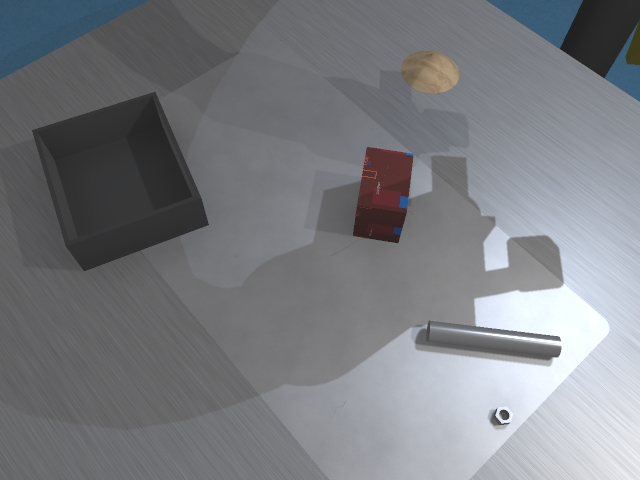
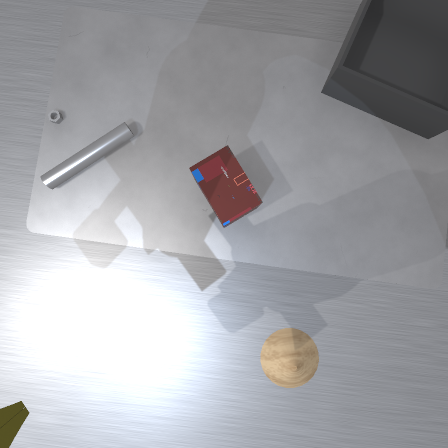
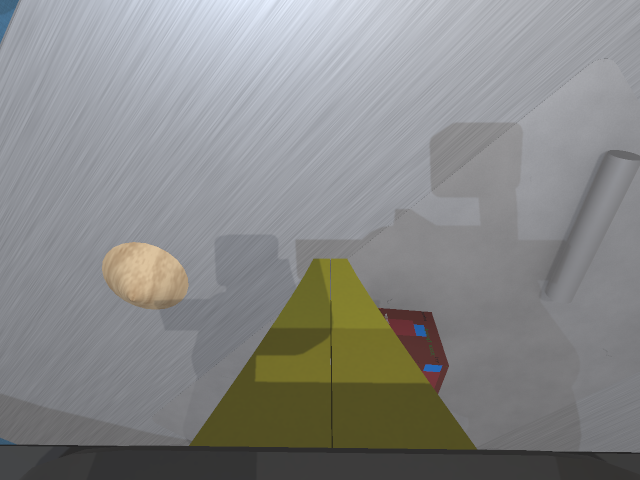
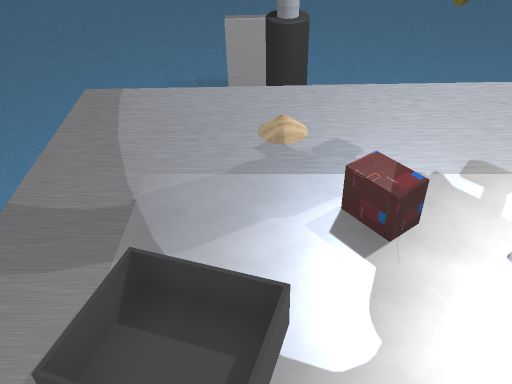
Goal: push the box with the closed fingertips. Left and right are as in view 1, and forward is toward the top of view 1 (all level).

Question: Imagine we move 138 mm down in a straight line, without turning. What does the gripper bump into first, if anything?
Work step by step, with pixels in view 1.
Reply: Path of the gripper's tip: [635, 61] to [567, 167]
Height above the table: 164 mm to 26 mm
Nothing is in the way.
Answer: Nothing
